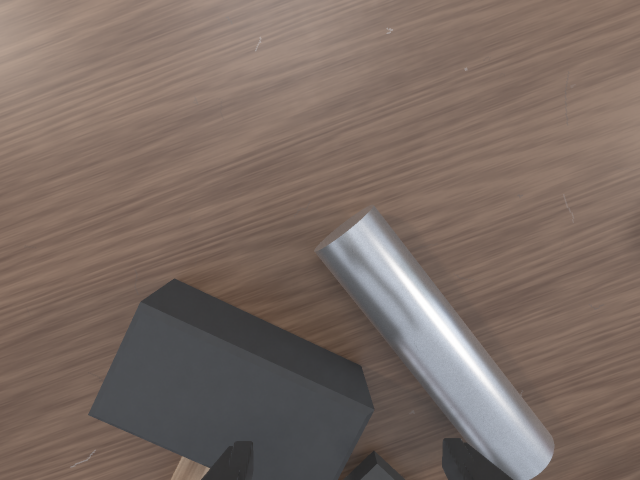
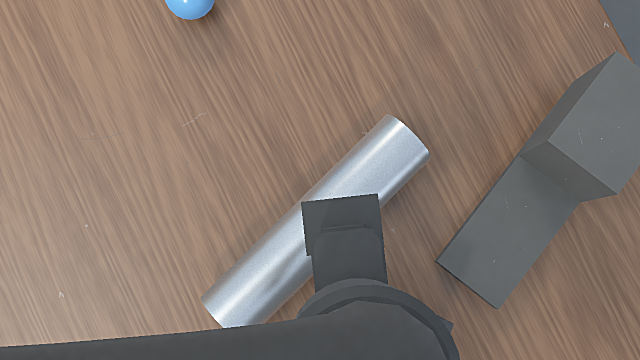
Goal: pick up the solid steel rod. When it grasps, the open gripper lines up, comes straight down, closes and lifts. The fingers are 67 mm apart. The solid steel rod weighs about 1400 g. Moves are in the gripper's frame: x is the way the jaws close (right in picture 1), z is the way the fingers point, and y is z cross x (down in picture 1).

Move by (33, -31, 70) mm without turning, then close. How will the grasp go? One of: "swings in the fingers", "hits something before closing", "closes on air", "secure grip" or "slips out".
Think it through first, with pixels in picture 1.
Open fingertips: (334, 314) and (467, 313)
Their height above the table: 28 mm
Way in: clear.
The fingers overlap it by 10 mm from their tips.
They meet a corner or a slope.
That's too steep for friction to hold.
Answer: slips out
